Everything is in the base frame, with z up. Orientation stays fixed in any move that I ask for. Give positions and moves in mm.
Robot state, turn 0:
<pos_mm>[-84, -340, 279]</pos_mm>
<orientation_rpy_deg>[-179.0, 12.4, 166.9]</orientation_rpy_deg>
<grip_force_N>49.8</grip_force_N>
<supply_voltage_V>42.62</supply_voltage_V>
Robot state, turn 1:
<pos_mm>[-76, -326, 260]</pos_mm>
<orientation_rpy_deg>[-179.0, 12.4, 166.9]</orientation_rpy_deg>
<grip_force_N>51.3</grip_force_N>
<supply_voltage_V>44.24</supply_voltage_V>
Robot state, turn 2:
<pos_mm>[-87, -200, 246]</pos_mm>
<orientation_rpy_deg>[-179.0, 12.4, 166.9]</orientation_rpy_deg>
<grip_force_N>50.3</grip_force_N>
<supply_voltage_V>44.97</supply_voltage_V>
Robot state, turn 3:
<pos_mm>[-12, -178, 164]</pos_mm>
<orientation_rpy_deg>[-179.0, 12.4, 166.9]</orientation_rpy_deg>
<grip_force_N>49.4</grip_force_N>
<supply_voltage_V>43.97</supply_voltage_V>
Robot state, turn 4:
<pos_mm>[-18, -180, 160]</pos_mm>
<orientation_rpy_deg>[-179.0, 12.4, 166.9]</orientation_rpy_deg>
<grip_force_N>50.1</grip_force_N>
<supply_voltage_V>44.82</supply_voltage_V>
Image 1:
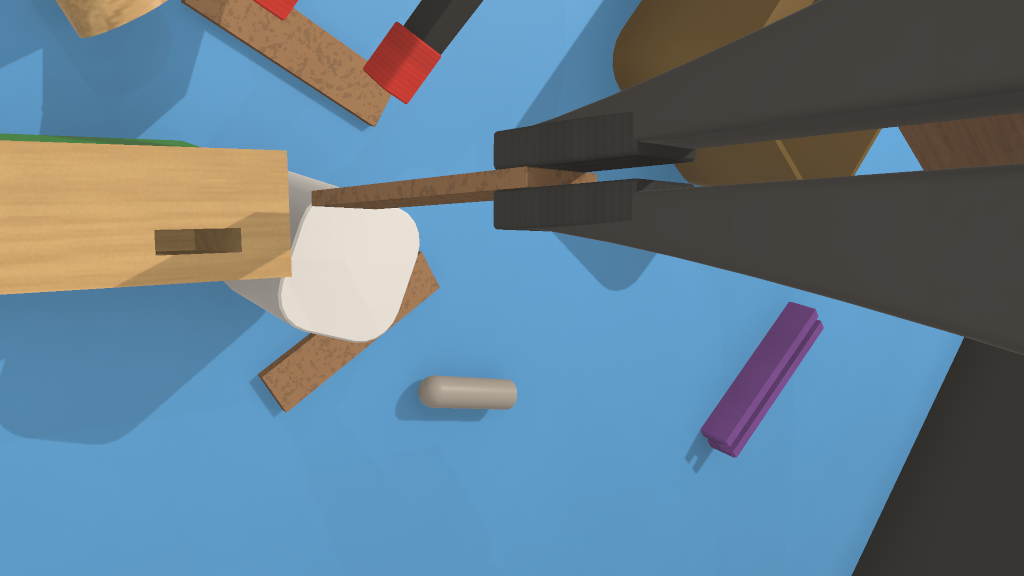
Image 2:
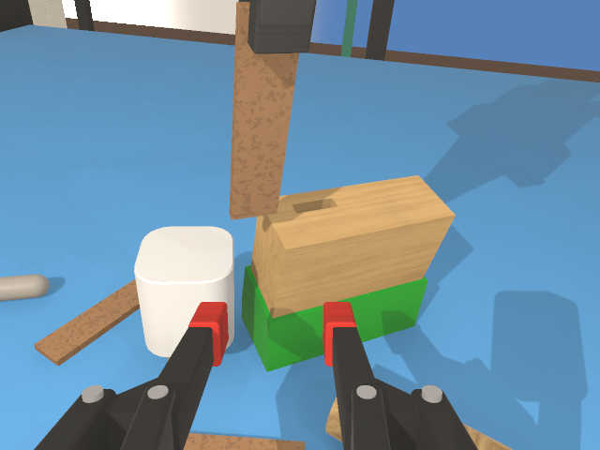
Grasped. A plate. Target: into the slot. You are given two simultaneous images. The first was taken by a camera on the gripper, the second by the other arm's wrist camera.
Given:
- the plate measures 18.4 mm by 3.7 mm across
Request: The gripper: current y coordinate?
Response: -180
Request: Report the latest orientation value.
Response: [-179.0, 12.4, 166.9]
